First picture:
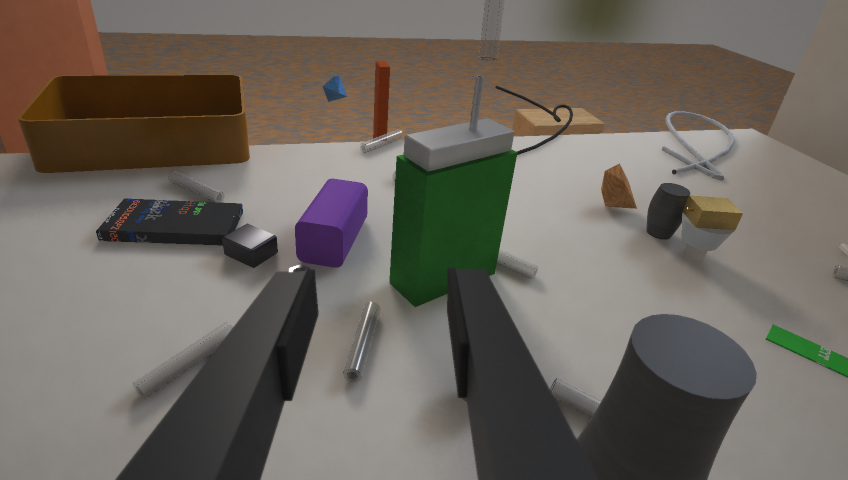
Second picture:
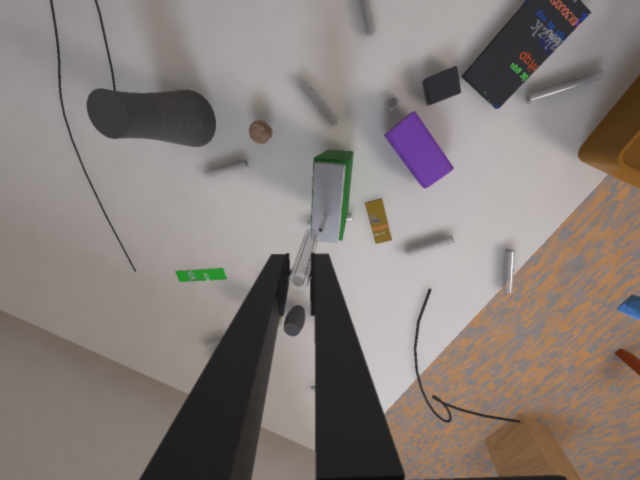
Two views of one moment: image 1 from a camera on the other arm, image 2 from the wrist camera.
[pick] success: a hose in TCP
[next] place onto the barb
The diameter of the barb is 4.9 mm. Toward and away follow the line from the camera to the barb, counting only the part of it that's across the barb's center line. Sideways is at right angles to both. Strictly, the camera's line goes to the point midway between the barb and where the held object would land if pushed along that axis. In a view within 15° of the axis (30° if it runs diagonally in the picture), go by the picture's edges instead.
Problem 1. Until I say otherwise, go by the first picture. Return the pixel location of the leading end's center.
(488, 58)
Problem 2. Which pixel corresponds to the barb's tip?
(480, 76)
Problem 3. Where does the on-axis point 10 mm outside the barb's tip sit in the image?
(482, 57)
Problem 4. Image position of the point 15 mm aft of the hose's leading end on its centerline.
(491, 27)
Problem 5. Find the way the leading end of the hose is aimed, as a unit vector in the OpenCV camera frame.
[-0.06, 0.87, 0.48]
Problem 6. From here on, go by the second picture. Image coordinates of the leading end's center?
(311, 235)
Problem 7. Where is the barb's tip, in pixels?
(320, 230)
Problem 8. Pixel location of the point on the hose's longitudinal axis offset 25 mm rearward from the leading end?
(306, 253)
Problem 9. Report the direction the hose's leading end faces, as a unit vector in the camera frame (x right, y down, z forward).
[0.09, -0.41, 0.91]
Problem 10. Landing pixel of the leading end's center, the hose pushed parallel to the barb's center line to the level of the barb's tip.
(314, 229)
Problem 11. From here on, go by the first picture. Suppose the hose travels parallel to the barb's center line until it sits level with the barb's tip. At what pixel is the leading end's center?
(485, 78)
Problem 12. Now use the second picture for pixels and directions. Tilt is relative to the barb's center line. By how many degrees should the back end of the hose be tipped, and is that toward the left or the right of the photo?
4°, toward the left.
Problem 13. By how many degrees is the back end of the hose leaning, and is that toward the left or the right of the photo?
4°, toward the right.
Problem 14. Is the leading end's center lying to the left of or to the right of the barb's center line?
left
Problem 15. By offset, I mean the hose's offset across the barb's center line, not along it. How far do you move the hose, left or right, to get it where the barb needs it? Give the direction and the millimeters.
4 mm right
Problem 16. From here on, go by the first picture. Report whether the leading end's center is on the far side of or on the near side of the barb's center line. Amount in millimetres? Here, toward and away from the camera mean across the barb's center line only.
3 mm to the near side
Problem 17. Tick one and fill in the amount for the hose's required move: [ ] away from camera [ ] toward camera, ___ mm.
Away from camera, 3 mm
